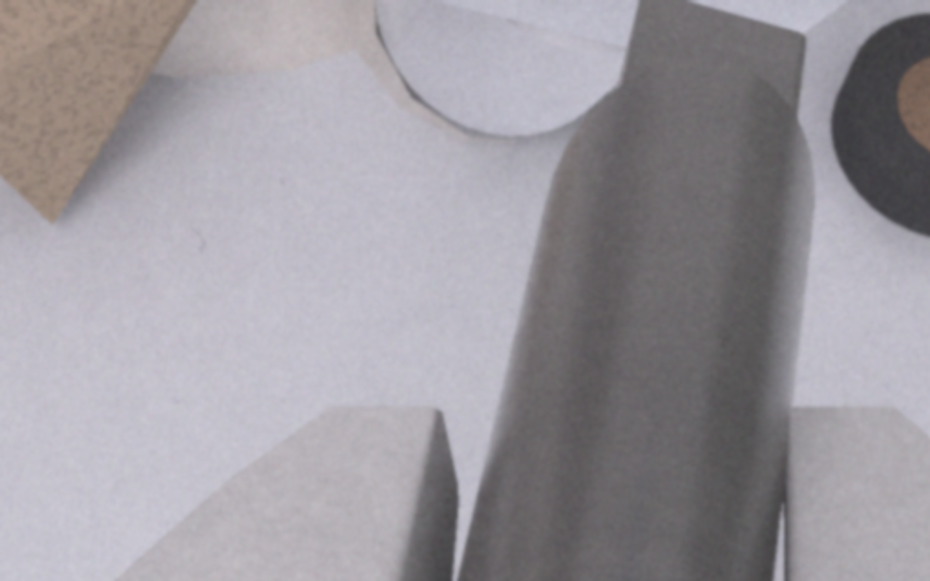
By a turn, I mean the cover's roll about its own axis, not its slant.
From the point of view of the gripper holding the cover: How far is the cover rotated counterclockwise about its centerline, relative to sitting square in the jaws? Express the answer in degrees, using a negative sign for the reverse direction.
-14.6
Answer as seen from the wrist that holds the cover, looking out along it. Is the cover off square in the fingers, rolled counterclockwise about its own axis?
No
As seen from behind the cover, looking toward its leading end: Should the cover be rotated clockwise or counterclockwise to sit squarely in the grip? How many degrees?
Counterclockwise, 14.6 degrees
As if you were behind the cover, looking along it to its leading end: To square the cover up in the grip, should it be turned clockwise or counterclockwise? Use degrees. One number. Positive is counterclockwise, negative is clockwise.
14.6
